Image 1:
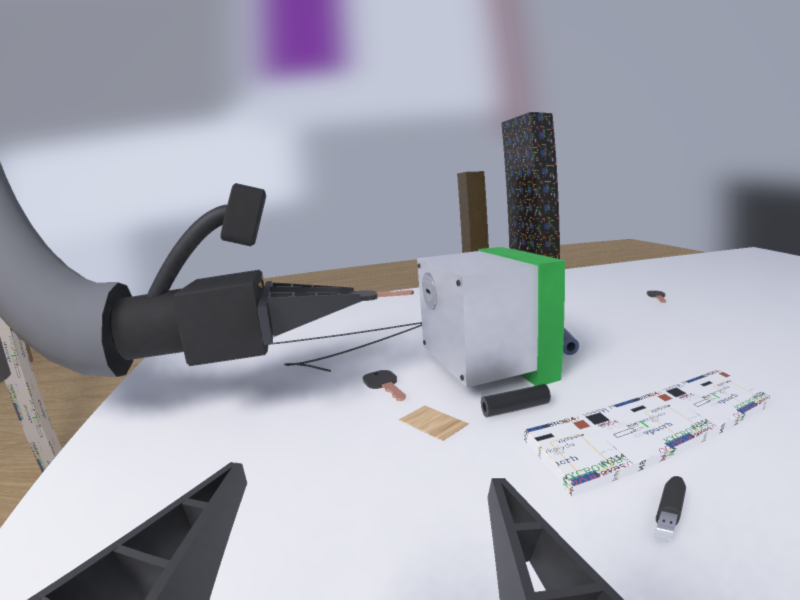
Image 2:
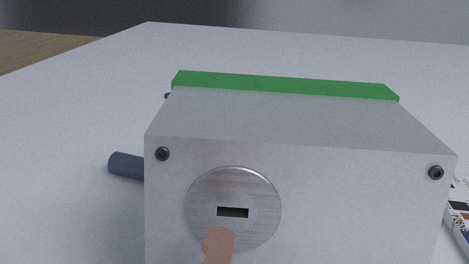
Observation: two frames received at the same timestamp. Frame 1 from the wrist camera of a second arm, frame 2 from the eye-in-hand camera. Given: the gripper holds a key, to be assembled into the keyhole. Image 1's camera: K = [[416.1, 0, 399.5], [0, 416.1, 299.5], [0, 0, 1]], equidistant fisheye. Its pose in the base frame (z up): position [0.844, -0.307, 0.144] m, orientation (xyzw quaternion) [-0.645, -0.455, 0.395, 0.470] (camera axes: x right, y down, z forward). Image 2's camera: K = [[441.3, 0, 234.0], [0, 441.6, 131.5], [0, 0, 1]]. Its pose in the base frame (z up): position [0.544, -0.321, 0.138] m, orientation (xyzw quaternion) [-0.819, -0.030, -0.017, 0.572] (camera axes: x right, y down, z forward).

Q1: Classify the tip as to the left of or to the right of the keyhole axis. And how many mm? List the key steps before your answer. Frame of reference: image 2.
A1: Tip at [220, 230], keyhole at [232, 212]
Gap along the axis ≈ 11.1 mm
Pushed straight in, it lands at [222, 210]
Its miss has a component of 10.4 px to the left
Scale that way ≈ 3.3 px/mm
Offset = 10.4 / 3.3 = 3.2 mm
=> Left, 3.2 mm
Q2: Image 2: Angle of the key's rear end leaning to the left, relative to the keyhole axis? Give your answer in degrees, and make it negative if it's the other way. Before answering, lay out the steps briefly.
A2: Tip at [220, 230]
10 mm back along its center line: [215, 249]
If it were straight, that would be at [217, 251]
The difference has a component of 2.2 px to the left
At about 3.88 px/mm, that's 2.2 / 3.88 = 0.6 mm
Its rear end leans asin(0.6 / 10) = 3° that way, so its tip points to the right
=> 3
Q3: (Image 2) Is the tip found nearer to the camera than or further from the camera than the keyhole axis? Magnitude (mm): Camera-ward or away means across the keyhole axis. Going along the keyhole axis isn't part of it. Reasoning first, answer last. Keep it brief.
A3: Image 2: tip at [220, 230], keyhole at [232, 212]
Image 1: tip at [413, 292], keyhole at [428, 291]
Let g be the gap along the axis, d the offset away from image 2's camera, and s the offset to the right in image 2
s ≈ -3.1 mm
In image 2 it looks 5.2 mm out along the axis: 0.51 g + 0.86 d + 0.02 s = 5.2
In image 1 it looks 11.4 mm out along the axis: 0.95 g + 0.08 d - 0.3 s = 11.4
Solving: g = 11.1 mm, d = -0.4 mm
=> Nearer, 0.4 mm
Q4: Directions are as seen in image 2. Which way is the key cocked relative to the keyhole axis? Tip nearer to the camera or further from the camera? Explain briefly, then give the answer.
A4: Tip at [220, 230]
10 mm back along its center line: [215, 249]
If it were straight, that would be at [217, 251]
The difference has a component of 2.0 px nearer to the camera
At about 3.28 px/mm, that's 2.0 / 3.28 = 0.6 mm
Its rear end leans asin(0.6 / 10) = 3° that way, so its tip points further from the camera
=> Further
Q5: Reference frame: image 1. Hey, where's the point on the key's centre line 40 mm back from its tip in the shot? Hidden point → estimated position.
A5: [362, 295]
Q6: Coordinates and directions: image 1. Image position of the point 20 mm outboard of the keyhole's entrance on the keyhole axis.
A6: [403, 295]
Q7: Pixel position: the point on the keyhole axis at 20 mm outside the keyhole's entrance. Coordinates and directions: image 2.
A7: [230, 251]
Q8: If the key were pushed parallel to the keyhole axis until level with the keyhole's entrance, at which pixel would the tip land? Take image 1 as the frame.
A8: [426, 290]
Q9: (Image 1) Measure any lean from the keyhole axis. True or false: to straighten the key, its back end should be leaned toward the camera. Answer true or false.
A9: true
